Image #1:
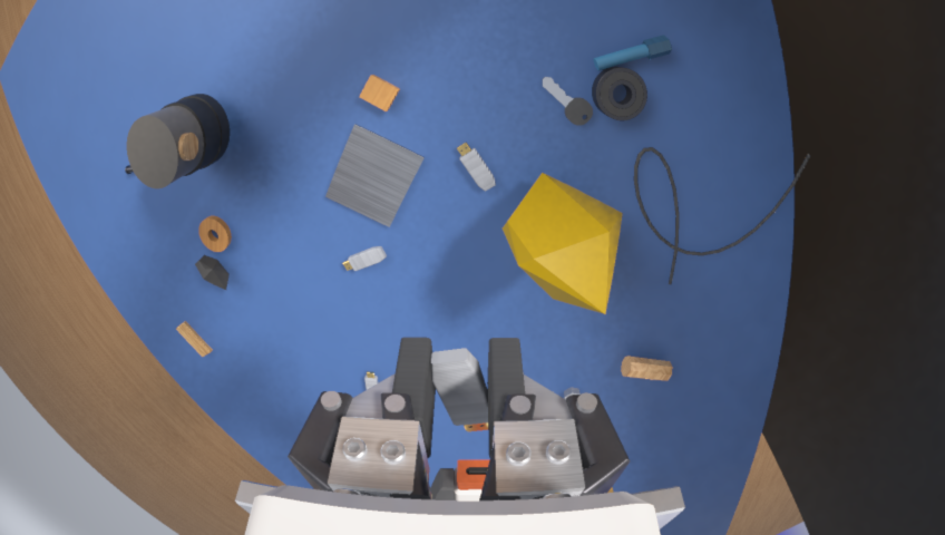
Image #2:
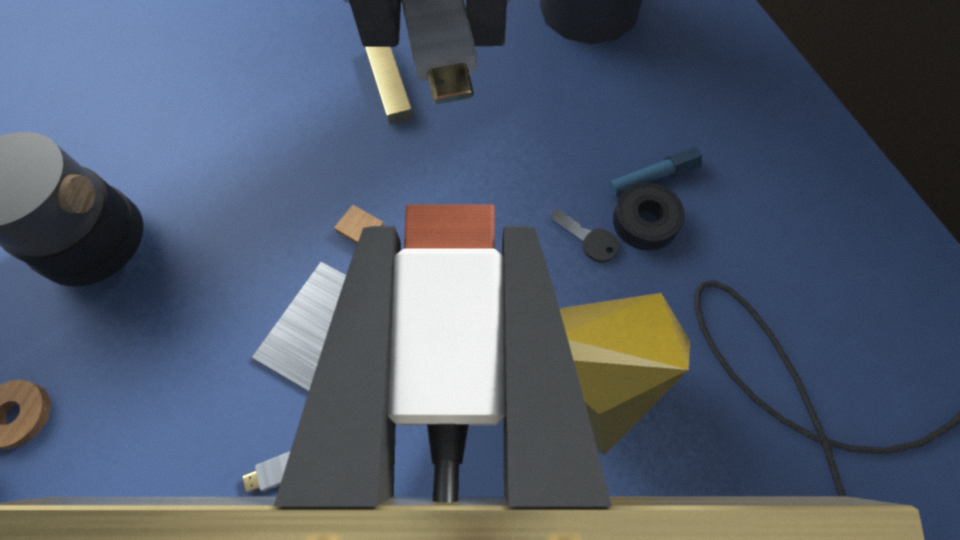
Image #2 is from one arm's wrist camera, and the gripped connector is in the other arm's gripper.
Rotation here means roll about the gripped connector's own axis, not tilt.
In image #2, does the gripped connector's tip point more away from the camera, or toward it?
toward
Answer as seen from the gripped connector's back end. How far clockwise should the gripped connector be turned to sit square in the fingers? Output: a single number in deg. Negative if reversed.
0
